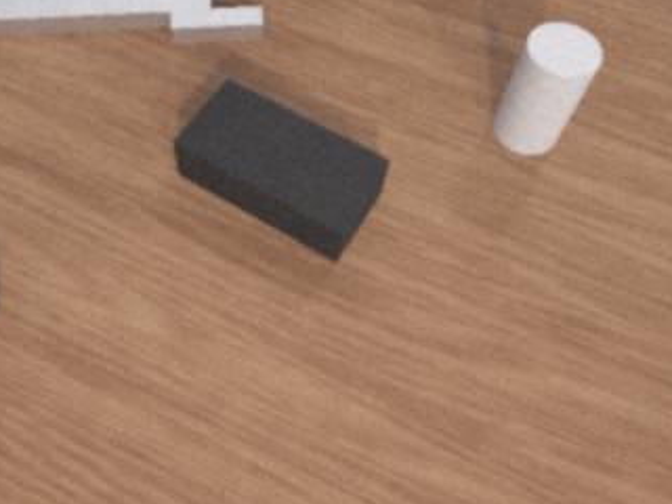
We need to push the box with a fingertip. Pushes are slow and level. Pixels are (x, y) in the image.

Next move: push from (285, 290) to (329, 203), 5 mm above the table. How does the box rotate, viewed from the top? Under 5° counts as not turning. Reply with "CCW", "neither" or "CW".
CCW

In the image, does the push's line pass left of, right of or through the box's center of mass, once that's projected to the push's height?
Right of it

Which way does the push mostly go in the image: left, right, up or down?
up
